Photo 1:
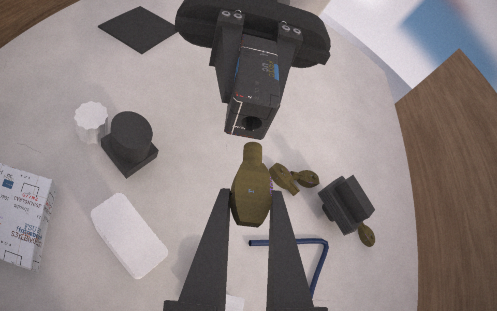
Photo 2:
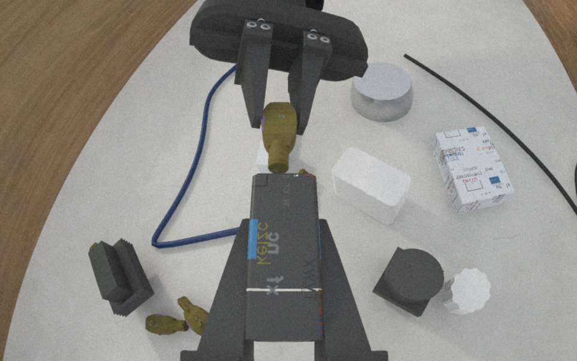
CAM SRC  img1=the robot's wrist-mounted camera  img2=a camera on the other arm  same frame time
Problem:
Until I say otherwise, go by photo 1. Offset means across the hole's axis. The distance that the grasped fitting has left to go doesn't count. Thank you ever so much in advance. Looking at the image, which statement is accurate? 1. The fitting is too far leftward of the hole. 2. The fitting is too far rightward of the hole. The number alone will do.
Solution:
2
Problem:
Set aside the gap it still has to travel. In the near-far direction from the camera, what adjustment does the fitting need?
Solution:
Move it nearer the camera.
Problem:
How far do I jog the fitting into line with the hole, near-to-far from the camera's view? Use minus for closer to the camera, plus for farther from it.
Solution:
-2 mm
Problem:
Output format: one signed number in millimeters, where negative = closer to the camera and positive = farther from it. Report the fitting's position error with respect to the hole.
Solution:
2
